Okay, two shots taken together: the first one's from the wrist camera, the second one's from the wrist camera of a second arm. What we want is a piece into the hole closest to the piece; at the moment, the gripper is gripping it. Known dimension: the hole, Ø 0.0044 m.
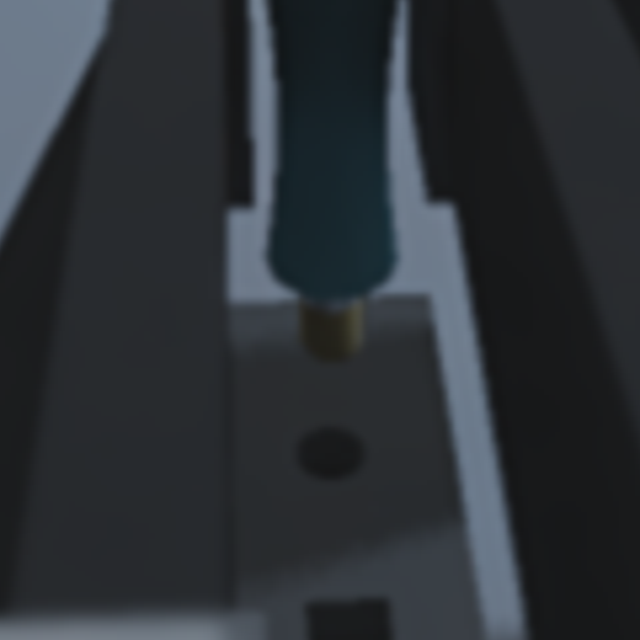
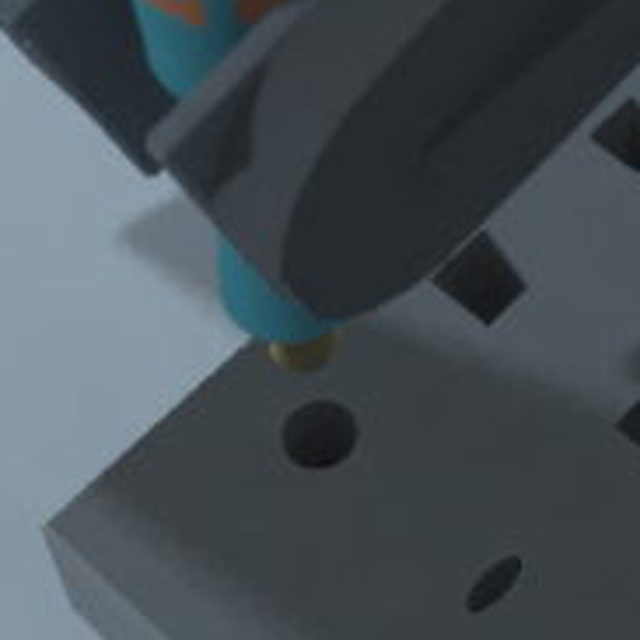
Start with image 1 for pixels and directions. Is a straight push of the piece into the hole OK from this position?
Yes. It's lined up and straight, so slide it straight in.
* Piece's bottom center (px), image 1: [331, 346]
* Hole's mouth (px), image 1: [330, 453]
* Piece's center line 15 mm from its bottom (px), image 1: [332, 151]
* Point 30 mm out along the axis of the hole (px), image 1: [331, 70]
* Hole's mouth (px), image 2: [319, 434]
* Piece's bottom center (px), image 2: [306, 348]
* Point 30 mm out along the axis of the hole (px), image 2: [263, 125]
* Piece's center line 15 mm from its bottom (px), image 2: [276, 192]
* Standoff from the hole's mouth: 9.3 mm
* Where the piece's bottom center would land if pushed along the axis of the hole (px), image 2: [321, 432]
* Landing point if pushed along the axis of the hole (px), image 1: [330, 455]
